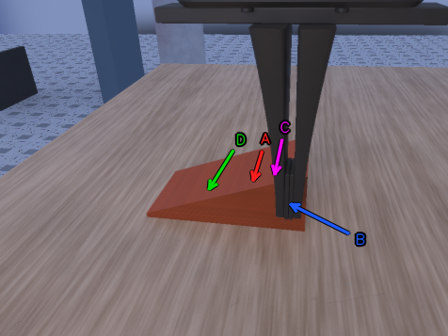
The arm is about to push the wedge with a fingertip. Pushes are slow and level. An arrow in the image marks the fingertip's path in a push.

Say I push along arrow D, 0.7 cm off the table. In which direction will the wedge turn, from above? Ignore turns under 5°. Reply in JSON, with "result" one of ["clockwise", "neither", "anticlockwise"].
{"result": "anticlockwise"}
